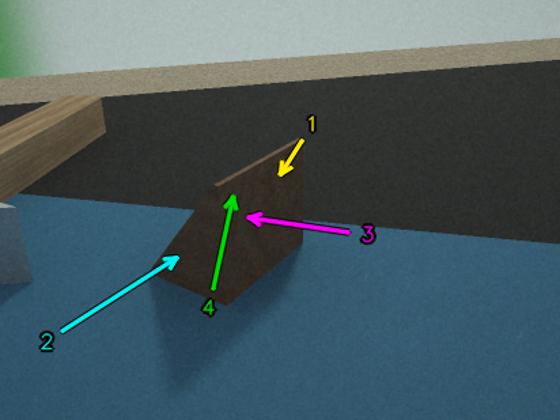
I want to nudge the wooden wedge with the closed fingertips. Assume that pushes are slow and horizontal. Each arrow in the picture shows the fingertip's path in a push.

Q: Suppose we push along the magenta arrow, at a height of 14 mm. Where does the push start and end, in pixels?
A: From (348, 232) to (249, 217)

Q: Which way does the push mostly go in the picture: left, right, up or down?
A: left

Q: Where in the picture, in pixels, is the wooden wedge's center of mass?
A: (239, 225)

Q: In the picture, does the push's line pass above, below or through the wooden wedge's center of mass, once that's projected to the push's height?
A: Above it

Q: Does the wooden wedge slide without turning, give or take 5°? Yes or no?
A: No
